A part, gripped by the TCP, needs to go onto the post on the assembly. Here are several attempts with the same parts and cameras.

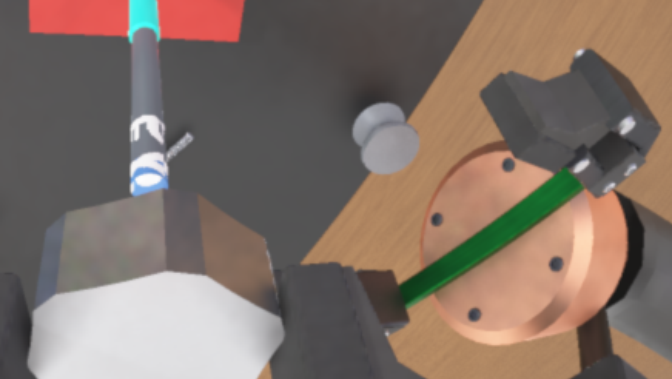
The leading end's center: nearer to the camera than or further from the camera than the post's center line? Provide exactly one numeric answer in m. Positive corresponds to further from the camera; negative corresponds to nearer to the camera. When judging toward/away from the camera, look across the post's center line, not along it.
0.0000
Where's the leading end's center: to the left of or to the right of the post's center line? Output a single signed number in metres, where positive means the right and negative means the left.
0.0000
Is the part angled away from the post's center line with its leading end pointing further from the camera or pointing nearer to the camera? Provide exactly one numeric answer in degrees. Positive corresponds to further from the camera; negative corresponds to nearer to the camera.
0.0
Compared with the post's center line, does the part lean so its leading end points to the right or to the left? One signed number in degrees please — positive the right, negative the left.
0.0

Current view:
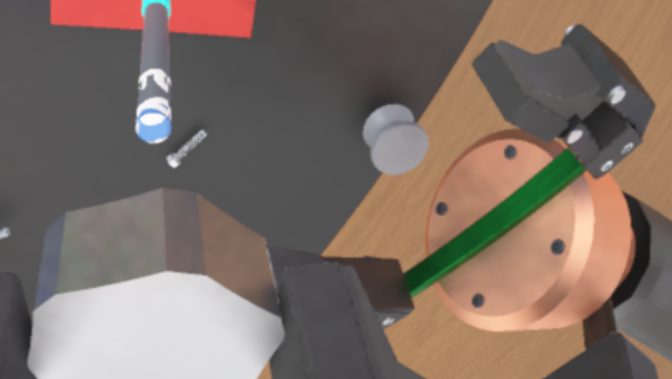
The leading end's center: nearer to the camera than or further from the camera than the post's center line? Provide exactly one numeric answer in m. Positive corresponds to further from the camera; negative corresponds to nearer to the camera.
0.0049
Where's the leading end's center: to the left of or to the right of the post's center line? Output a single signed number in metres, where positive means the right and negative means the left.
0.0004
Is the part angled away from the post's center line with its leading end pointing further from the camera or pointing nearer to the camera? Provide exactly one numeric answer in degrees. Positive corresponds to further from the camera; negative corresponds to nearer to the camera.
-2.5
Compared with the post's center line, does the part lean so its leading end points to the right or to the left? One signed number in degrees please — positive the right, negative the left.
-2.5

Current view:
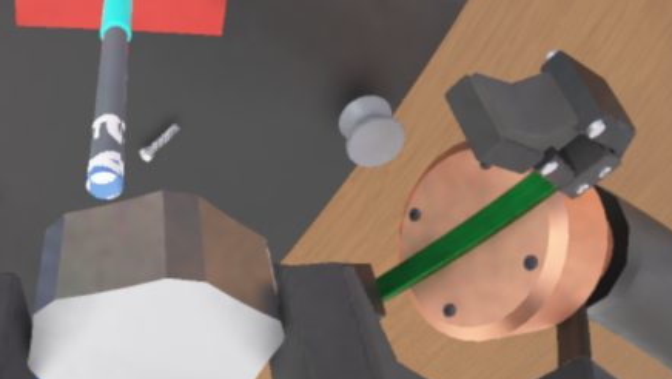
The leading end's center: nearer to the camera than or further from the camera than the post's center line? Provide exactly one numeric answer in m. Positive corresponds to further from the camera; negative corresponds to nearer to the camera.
-0.0039
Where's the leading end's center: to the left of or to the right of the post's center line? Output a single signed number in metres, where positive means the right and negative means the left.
0.0079
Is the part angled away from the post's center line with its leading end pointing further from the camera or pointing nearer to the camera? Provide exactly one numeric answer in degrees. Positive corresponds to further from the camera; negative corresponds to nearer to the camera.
-1.1
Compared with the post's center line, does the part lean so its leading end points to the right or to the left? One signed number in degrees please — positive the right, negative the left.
-0.6

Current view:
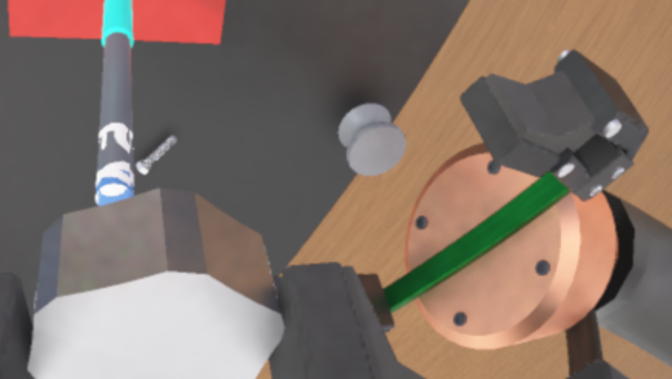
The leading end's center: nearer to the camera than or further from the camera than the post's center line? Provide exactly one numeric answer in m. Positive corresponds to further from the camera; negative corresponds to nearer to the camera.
-0.0001
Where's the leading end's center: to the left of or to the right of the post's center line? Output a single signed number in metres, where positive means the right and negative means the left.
0.0052
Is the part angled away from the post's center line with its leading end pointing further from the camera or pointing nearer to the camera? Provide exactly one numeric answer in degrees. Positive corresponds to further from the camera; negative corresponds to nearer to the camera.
-0.1
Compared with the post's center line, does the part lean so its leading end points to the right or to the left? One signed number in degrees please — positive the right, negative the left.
-1.2
